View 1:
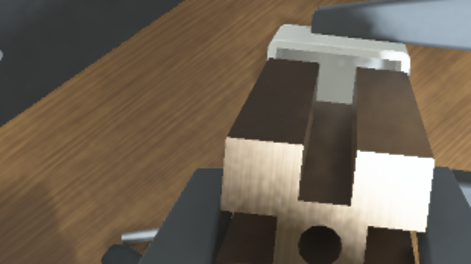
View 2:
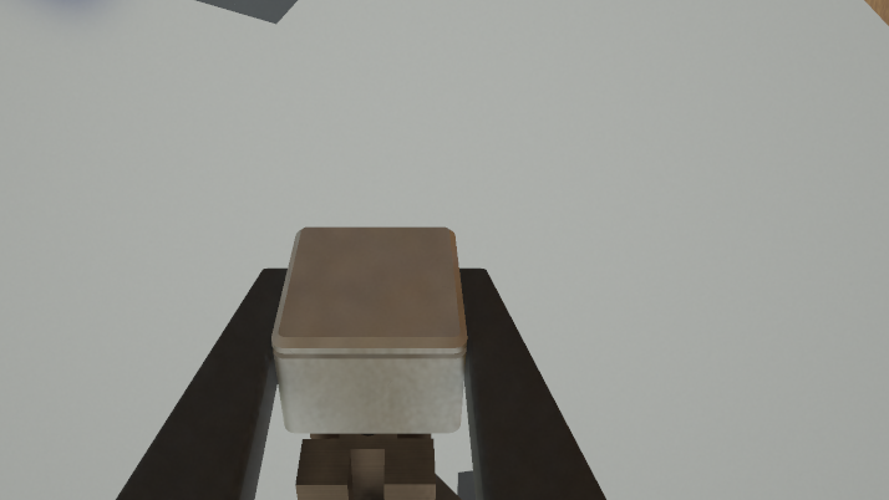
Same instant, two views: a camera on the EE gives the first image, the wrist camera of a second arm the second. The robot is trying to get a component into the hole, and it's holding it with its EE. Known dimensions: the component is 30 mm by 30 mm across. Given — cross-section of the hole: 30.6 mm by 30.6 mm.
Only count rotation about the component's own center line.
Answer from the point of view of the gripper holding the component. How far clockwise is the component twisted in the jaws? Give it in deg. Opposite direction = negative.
6.7
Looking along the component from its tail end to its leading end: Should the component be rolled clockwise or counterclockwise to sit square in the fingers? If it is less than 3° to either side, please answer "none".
Counterclockwise
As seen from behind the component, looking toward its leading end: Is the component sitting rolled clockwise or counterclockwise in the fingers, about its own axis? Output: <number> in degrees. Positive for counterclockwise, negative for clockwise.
-6.7
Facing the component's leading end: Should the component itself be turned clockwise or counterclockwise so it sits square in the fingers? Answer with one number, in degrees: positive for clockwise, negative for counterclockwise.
6.7
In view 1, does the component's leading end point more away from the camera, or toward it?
Away
